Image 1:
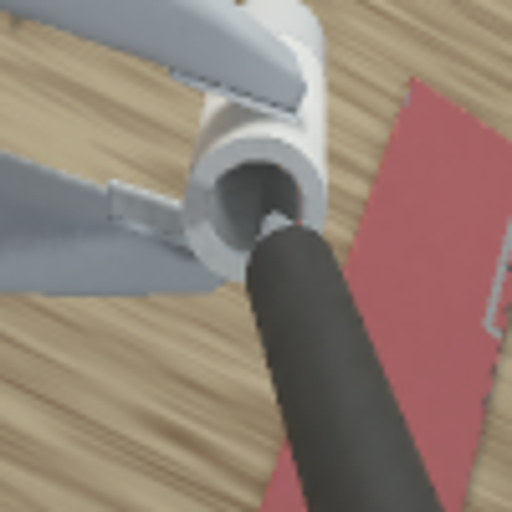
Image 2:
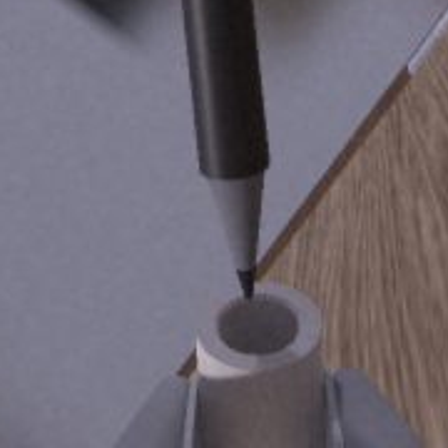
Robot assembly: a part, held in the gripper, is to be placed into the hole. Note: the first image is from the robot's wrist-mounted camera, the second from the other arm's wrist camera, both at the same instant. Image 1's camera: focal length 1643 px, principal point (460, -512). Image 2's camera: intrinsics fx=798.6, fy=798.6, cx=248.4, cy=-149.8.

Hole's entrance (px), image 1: (254, 209)
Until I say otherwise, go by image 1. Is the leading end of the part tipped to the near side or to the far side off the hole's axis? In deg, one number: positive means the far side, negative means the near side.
+1
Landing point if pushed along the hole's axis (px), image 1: (270, 204)
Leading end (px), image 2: (249, 298)
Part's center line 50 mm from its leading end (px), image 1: (351, 447)
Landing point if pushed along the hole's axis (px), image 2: (249, 315)
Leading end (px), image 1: (269, 212)
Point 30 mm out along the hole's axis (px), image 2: (248, 87)
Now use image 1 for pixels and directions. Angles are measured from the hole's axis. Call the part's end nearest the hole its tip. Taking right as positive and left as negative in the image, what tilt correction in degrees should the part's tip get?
9°
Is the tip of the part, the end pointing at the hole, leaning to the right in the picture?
No
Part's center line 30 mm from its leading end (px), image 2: (223, 55)
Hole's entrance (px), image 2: (258, 322)
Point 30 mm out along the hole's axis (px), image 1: (241, 335)
